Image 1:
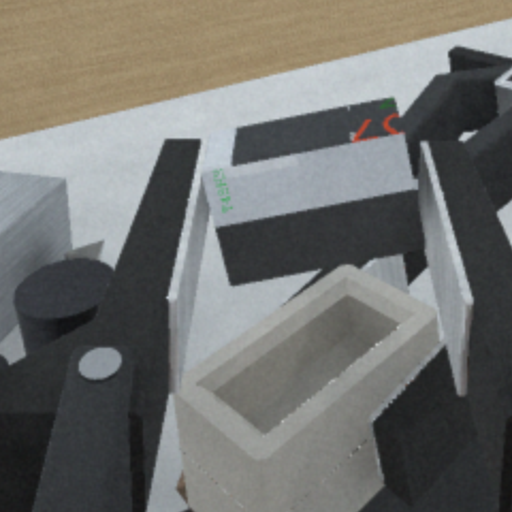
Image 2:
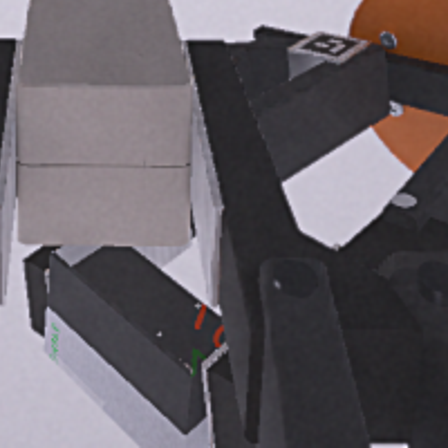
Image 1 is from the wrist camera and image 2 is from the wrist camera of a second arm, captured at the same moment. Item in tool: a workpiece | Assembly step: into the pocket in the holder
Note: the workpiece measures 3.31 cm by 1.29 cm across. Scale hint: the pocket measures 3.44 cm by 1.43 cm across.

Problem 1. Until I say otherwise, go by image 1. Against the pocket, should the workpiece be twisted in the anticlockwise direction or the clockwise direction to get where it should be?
anticlockwise
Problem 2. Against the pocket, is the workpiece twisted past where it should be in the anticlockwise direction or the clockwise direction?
clockwise
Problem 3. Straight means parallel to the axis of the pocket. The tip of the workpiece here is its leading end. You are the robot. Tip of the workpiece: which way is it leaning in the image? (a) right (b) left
a
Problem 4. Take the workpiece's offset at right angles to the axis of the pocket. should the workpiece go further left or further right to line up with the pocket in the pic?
further left
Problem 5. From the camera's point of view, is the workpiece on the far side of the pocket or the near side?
The near side
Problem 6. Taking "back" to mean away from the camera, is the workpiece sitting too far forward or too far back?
too far forward
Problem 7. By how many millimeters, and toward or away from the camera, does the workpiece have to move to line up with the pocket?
5 mm away from the camera.
